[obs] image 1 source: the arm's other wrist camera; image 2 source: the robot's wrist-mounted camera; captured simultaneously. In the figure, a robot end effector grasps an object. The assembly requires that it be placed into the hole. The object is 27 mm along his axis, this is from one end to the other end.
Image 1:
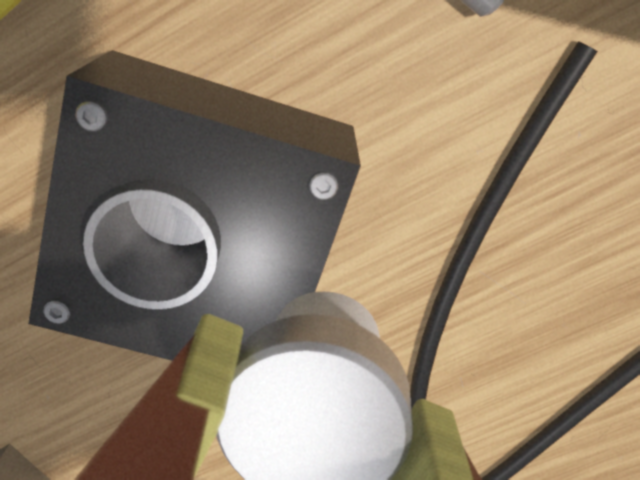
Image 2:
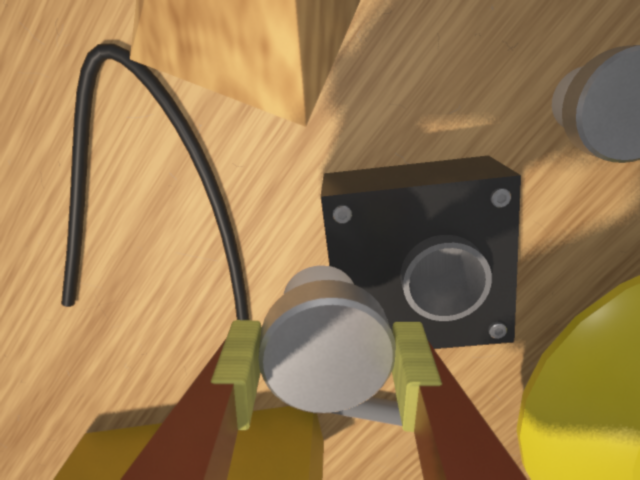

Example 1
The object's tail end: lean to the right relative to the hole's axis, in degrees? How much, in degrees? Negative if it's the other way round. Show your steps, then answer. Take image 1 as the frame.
Leading end at [325, 339]
20 mm back along its center line: [315, 405]
If it were straight, that would be at [327, 411]
The difference has a component of 13.3 px to the left
At about 6.37 px/mm, that's 13.3 / 6.37 = 2.1 mm
Its tail end leans asin(2.1 / 20) = 6° that way, so its leading end points to the right
Final answer: -6

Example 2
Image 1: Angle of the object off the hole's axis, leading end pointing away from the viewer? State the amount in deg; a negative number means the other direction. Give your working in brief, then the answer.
Leading end at [325, 339]
20 mm back along its center line: [315, 405]
If it were straight, that would be at [327, 411]
The difference has a component of 3.0 px toward the viewer
At about 5.23 px/mm, that's 3.0 / 5.23 = 0.6 mm
Its tail end leans asin(0.6 / 20) = 2° that way, so its leading end points away from the viewer
Final answer: 2

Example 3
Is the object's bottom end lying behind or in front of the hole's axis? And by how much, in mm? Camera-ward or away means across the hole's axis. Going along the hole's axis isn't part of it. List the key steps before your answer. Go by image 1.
Image 1: leading end at [325, 339], hole at [150, 252]
Image 2: leading end at [320, 298], hole at [447, 283]
Let g be the gap along the axis, d the offset away from image 1's camera, and s the offset to the right in image 1
s ≈ 34.9 mm
In image 1 it looks 0.1 mm out along the axis: 0.49 g + 0.84 d - 0.25 s = 0.1
In image 2 it looks -9.7 mm out along the axis: 0.5 g - 0.83 d - 0.26 s = -9.7
Solving: g = 8.2 mm, d = 5.7 mm
Final answer: 5.7 mm behind
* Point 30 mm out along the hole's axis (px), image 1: [102, 343]
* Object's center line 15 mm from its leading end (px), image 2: [324, 330]
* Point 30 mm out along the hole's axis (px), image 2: [478, 346]
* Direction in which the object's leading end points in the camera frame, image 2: [-0.09, -0.37, 0.92]
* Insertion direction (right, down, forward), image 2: [0.02, -0.36, 0.93]
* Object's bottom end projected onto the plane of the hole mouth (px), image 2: [321, 284]
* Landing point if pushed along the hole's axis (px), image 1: [325, 315]

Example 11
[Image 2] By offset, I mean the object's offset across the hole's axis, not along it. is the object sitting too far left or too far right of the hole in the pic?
too far left
